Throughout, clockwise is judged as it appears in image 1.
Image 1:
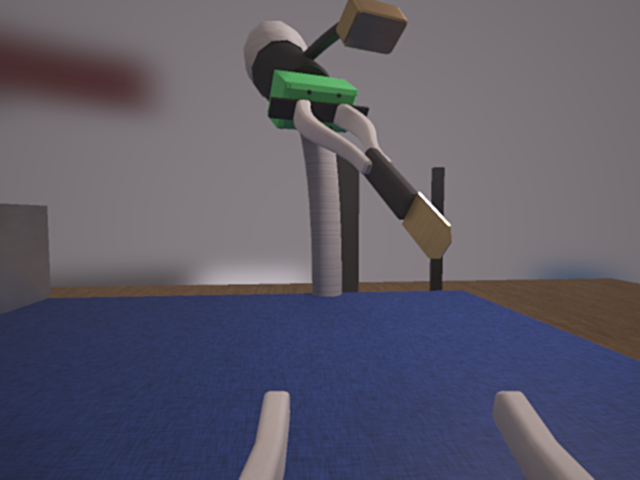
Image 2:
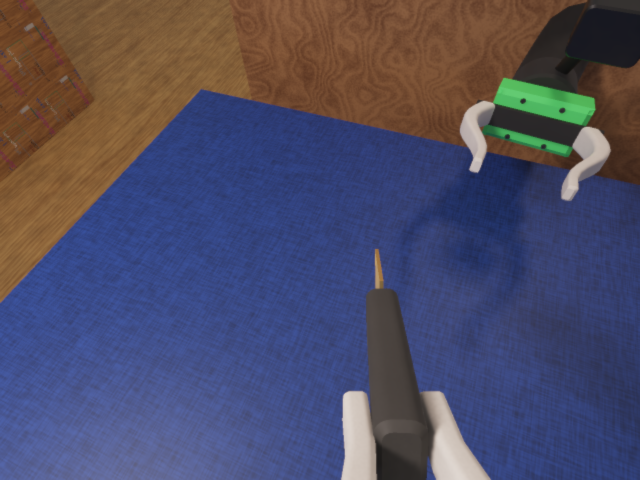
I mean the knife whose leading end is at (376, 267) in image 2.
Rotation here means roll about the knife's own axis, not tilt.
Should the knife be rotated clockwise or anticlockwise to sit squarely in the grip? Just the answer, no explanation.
anticlockwise
